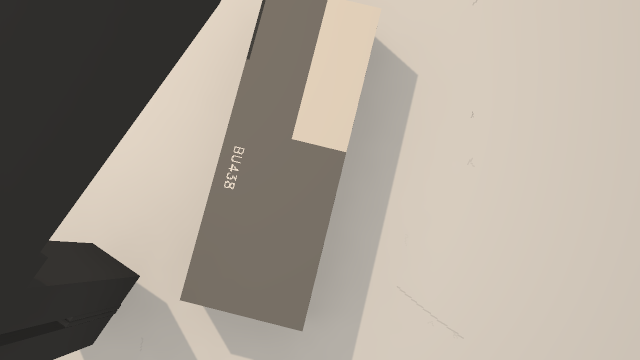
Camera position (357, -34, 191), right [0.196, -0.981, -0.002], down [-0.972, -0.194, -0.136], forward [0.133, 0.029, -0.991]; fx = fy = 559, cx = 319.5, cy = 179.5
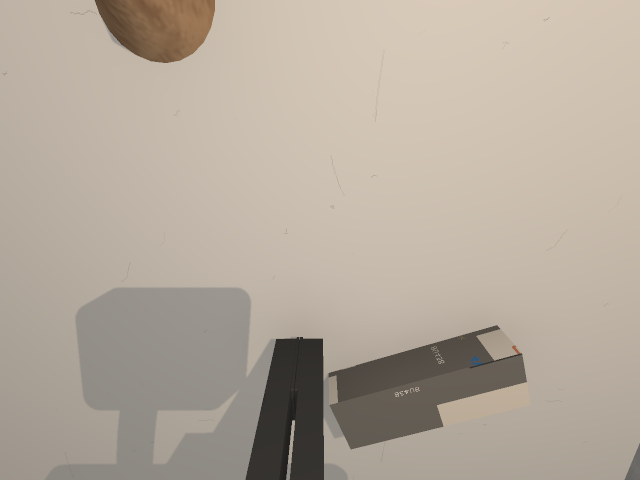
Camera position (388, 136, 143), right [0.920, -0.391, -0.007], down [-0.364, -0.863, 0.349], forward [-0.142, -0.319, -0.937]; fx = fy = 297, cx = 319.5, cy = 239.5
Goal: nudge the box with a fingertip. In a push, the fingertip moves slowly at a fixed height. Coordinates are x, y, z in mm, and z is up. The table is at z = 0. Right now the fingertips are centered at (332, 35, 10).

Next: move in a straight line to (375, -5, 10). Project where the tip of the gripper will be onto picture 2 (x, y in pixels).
(396, 379)

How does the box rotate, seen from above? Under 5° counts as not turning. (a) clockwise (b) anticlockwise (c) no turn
b
